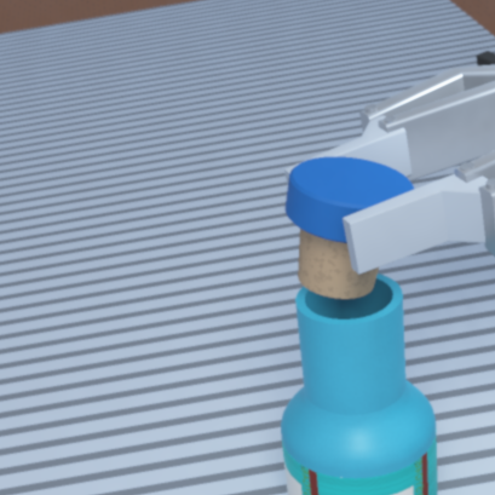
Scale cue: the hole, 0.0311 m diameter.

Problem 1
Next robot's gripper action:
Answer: Tilt the gripped plug's rear end 12° left, pivoting on its bottom. Shift the gripped plug 4.1 mm right and 2.4 mm to the near side. Then push it straight in.
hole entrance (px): (348, 296)
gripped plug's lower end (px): (335, 279)
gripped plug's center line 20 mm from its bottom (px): (344, 228)
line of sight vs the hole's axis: 60°
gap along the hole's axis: 5.8 mm
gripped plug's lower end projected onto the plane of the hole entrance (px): (336, 293)
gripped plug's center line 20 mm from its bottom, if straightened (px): (331, 229)
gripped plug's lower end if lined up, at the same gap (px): (347, 282)
